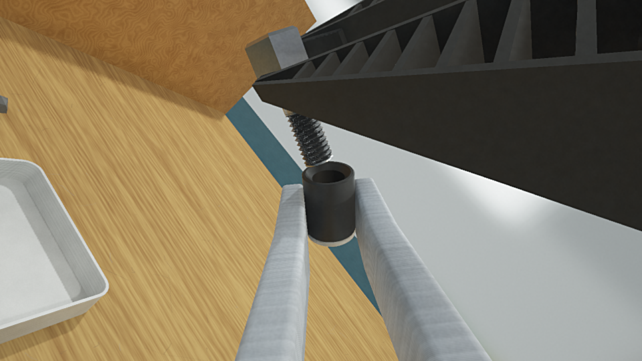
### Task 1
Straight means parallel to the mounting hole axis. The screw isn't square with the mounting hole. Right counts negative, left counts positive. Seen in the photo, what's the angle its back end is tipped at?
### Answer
17°
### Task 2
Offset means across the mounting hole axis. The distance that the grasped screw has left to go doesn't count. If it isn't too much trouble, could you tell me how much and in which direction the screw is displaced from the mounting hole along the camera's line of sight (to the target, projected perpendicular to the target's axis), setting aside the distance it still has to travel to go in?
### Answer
1.4 mm away from the camera
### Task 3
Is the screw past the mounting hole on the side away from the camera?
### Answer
Yes
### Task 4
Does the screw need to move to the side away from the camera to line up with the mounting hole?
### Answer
No
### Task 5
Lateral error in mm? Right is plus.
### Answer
-2.5 mm
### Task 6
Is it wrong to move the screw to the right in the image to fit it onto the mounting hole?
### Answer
No
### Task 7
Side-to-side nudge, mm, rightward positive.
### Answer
2.5 mm
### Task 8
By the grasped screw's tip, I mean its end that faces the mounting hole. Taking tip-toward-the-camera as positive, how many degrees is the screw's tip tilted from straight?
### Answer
9 degrees
